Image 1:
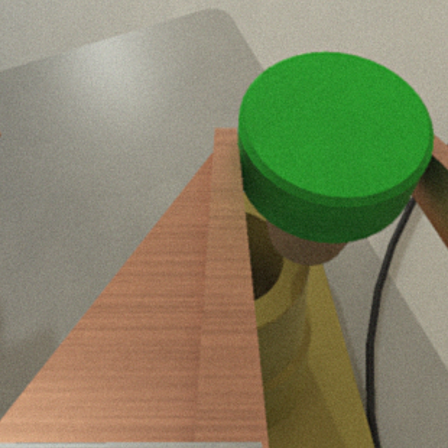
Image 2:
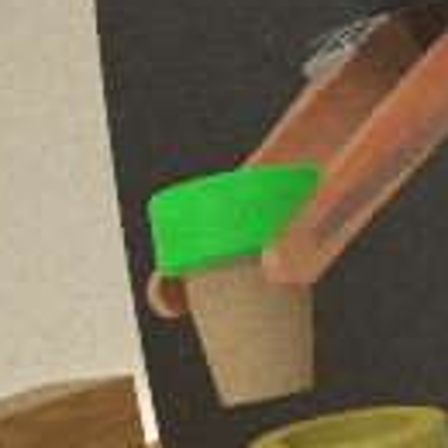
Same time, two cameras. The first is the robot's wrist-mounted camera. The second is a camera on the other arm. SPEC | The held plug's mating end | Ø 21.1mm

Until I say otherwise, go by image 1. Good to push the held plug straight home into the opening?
No. Swing the held plug's upper end 4° left and 3° away from the camera, pivoting on its bottom. Move the held plug 15.6 mm left and 2.7 mm towards the camera. Then slide it straight in.
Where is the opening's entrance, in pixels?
[231, 256]
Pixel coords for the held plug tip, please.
[307, 228]
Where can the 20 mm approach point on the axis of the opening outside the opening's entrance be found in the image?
[224, 205]
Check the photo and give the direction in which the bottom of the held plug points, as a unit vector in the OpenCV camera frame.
[0.00, 0.57, 0.82]
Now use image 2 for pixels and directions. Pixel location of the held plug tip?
[268, 395]
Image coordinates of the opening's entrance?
[346, 429]
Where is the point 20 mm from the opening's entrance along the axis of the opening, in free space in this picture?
[327, 307]
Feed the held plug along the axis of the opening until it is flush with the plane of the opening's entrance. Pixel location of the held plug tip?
[274, 431]
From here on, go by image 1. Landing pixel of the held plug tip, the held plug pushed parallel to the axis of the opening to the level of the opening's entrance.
[305, 243]
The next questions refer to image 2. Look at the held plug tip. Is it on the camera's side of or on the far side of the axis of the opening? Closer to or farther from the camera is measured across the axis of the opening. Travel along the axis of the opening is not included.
far side
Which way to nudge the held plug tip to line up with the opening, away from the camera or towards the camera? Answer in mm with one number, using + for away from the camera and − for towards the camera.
-10.5
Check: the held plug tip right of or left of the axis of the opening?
left
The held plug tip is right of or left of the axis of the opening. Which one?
left
